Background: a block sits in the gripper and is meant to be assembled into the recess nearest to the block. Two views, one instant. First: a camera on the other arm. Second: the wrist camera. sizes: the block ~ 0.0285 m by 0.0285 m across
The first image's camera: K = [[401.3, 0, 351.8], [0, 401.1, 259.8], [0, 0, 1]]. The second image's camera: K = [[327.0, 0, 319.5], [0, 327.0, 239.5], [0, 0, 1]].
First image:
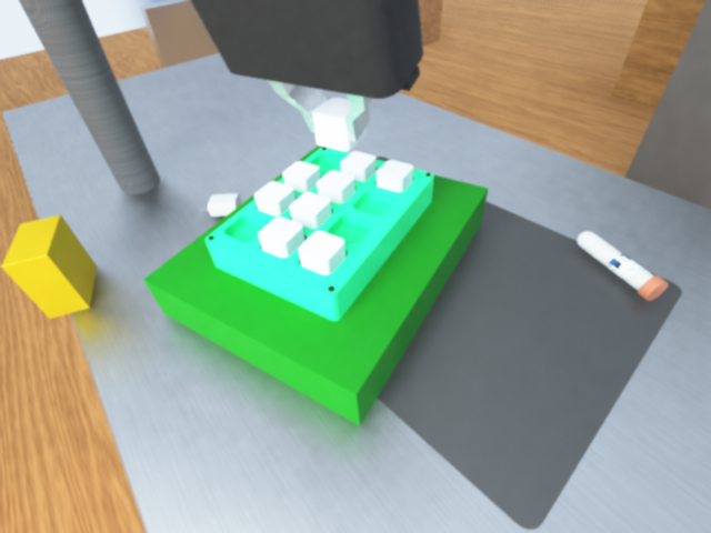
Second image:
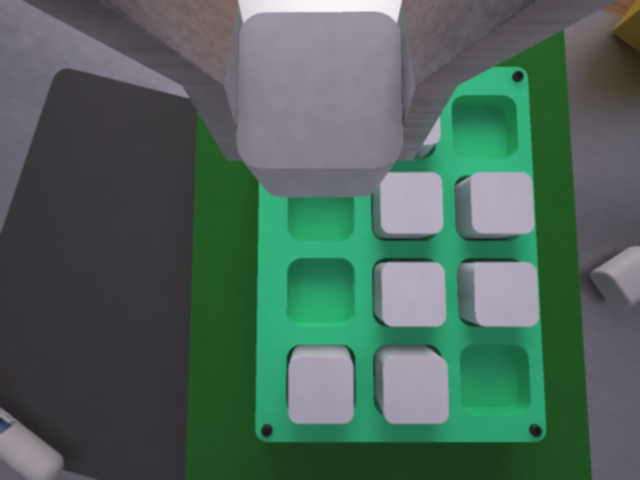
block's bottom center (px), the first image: (341, 138)
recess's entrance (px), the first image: (350, 228)
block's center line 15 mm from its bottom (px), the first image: (339, 118)
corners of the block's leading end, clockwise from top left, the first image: (314, 143), (335, 126), (368, 134), (347, 152)
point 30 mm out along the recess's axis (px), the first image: (348, 199)
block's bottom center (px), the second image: (320, 139)
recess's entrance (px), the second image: (320, 207)
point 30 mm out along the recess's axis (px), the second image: (321, 194)
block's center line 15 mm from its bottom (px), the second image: (320, 109)
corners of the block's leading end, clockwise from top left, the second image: (262, 83), (378, 82), (380, 197), (261, 197)
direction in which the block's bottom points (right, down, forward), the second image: [0.01, 0.08, 1.00]
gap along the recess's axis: 83.7 mm
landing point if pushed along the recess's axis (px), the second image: (320, 204)
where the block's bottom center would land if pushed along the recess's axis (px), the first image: (349, 229)
